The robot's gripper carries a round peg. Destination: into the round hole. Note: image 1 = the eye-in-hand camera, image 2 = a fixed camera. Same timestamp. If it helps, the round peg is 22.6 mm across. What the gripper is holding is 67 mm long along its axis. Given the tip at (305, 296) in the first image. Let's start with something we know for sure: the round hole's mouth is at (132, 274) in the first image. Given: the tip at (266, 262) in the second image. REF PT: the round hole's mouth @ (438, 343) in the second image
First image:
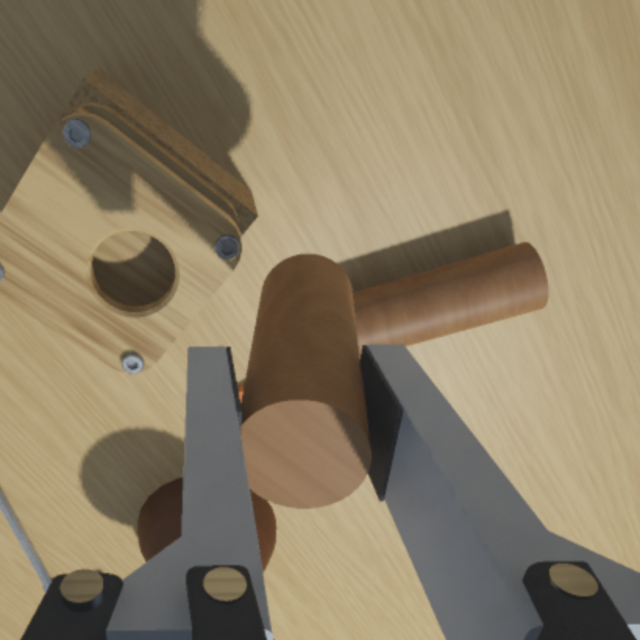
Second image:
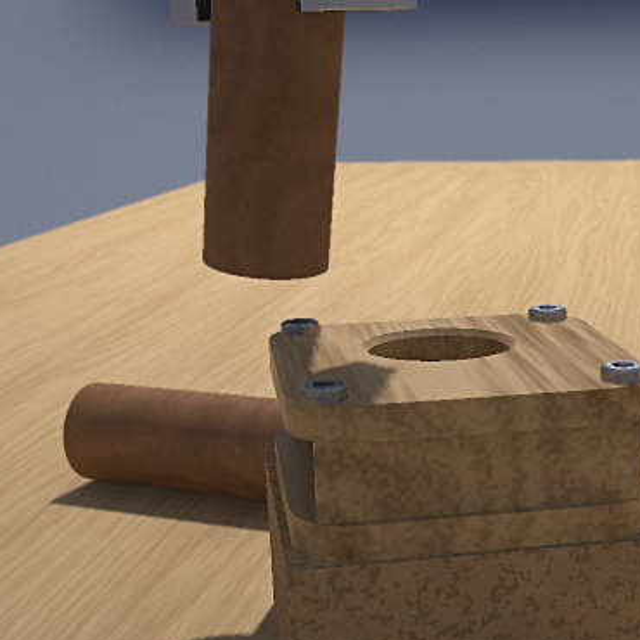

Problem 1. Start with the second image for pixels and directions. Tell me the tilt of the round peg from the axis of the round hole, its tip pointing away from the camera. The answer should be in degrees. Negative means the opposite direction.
+6
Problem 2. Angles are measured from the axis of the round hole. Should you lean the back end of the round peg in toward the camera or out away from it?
away
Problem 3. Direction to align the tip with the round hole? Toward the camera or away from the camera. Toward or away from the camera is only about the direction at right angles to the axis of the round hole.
Toward
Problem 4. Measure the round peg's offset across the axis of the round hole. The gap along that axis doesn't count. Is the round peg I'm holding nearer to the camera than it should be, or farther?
It's farther than it should be.
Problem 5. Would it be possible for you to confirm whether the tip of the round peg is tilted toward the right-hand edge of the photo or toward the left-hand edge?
It is tilted toward the left-hand edge.
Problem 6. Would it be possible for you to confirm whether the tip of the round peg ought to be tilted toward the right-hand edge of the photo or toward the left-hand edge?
It ought to be tilted toward the right-hand edge.
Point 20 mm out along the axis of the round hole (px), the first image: (124, 305)
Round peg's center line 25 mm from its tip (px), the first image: (304, 341)
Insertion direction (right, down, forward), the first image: [0.04, -0.53, 0.85]
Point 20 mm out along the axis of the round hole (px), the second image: (435, 219)
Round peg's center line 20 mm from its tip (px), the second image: (271, 152)
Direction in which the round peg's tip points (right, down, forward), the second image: [-0.10, 0.93, 0.35]
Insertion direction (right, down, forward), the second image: [0.02, 0.97, 0.26]
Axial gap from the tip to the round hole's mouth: 9 mm
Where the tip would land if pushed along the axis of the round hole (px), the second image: (268, 310)
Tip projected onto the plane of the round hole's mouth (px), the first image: (301, 283)
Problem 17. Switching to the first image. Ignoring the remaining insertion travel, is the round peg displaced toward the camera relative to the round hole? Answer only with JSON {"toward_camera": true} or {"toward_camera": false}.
{"toward_camera": false}
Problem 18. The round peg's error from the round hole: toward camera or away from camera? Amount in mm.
Away from camera, 6 mm.
